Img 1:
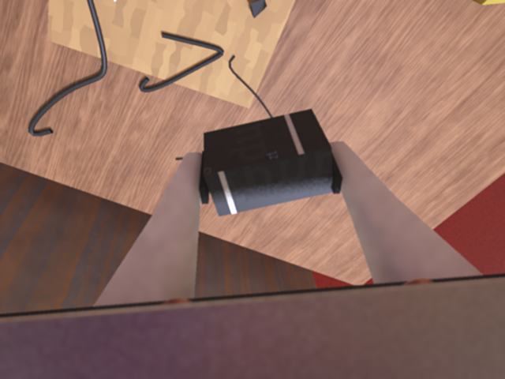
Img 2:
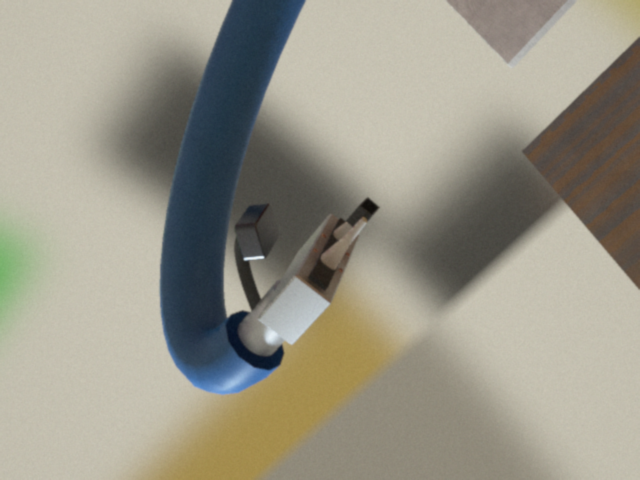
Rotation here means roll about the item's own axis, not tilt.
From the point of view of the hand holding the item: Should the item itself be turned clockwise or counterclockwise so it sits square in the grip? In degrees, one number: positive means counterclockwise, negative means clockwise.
-8
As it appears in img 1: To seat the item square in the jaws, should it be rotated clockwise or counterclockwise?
clockwise
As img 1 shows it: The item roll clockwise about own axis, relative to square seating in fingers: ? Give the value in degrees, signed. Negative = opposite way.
-8
